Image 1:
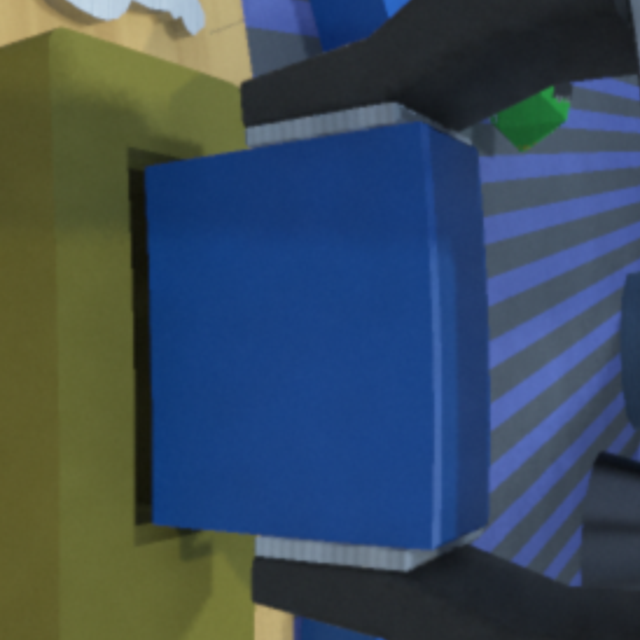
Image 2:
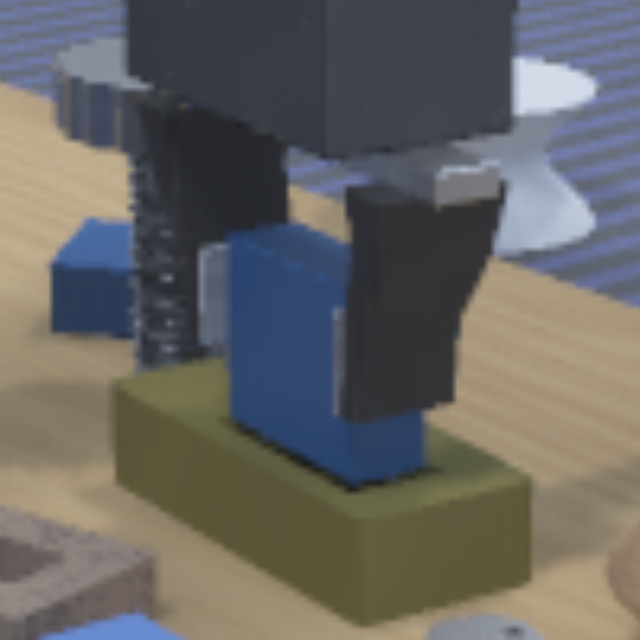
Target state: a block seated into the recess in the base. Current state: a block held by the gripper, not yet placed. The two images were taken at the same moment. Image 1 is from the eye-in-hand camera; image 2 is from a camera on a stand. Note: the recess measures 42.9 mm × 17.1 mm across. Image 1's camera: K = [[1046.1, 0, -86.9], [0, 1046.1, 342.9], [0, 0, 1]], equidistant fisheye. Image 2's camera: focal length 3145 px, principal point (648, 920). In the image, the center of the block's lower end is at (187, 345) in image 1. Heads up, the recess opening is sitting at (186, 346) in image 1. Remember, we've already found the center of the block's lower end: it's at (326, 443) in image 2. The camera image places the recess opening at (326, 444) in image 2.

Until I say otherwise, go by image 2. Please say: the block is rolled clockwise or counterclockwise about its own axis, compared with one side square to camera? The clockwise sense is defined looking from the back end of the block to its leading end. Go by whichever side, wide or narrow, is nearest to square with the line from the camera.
counterclockwise
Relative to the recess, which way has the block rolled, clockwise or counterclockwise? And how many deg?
0°
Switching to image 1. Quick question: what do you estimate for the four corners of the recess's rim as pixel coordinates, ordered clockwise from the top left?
(137, 164), (218, 181), (225, 511), (145, 528)
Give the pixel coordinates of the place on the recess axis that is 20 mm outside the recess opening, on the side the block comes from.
(328, 341)
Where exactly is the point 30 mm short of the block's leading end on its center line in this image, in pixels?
(410, 337)
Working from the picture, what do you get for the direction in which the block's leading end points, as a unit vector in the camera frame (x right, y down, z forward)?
[-0.64, 0.03, 0.77]
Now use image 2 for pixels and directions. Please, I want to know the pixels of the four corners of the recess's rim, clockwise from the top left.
(226, 419), (301, 403), (429, 470), (352, 488)
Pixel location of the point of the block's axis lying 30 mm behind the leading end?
(325, 289)
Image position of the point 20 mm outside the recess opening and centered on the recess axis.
(325, 342)
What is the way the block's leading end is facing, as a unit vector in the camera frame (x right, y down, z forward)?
[-0.05, 0.88, 0.48]
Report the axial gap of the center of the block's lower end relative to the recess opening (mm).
0 mm
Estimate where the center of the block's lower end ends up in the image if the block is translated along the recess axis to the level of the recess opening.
(326, 444)
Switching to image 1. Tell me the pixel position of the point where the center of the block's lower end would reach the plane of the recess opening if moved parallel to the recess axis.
(186, 345)
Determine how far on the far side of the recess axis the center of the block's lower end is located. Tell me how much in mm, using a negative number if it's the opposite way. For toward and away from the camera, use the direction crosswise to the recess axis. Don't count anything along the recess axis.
0
